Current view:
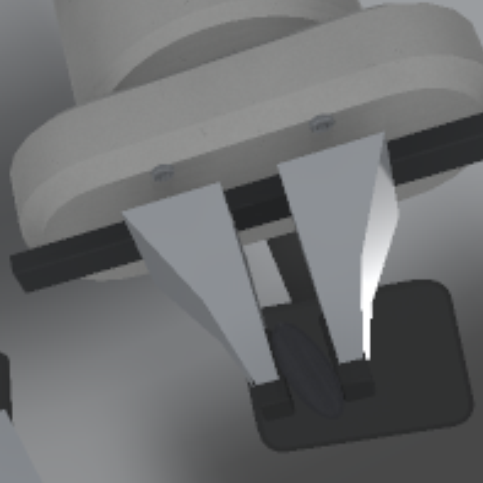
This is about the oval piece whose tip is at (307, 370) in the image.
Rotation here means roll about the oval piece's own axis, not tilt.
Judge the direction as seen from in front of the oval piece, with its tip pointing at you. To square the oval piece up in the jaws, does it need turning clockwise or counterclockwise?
clockwise
